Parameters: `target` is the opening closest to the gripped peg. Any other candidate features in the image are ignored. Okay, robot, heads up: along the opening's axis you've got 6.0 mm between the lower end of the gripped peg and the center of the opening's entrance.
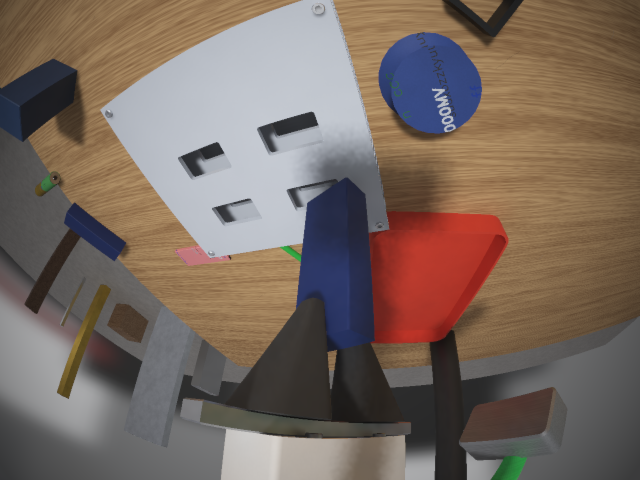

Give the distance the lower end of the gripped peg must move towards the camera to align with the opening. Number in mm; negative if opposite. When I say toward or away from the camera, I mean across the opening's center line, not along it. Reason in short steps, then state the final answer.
Tip at (335, 199), opening at (315, 196)
Gap along the axis ≈ 6.0 mm
Pushed straight in, it lands at (336, 192)
Its miss has a component of 5.7 px towards the camera
Scale that way ≈ 1.39 px/mm
Offset = 5.7 / 1.39 = 4.1 mm
Final answer: -4.1
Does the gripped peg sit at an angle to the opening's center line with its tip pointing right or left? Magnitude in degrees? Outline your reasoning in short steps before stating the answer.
Tip at (335, 199)
50 mm back along its center line: (334, 279)
If it were straight, that would be at (332, 275)
The difference has a component of 2.8 px right
At about 2.36 px/mm, that's 2.8 / 2.36 = 1.2 mm
Its rear end leans asin(1.2 / 50) = 1° that way, so its tip points left
Final answer: left, 1°
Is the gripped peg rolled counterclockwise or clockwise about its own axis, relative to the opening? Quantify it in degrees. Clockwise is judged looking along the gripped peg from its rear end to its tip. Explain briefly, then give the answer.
Across its tip, its midline runs from (316, 211) to (356, 186)
Matched to the opening, that would run from (310, 203) to (361, 194)
So it's rolled about 26° counterclockwise
Final answer: counterclockwise, 26°
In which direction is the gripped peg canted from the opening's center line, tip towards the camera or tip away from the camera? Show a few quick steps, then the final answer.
If it were straight, the gripped peg would be seen about 40° from end-on
It's seen about 43° from end-on
Its rear end leans 43 - 40 = 3° away from the camera, so its tip points towards the camera
Final answer: towards
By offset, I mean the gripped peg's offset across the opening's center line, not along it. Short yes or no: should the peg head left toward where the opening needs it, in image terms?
Yes
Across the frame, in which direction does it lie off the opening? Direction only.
right
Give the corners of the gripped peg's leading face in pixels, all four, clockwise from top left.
(306, 203), (346, 176), (366, 195), (326, 218)
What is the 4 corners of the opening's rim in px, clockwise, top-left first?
(285, 189), (336, 178), (344, 202), (296, 211)
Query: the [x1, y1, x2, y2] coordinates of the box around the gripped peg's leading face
[306, 176, 366, 218]
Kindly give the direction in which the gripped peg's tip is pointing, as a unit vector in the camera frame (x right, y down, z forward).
[0.05, -0.78, 0.62]
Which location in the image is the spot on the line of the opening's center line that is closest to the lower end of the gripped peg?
(314, 202)
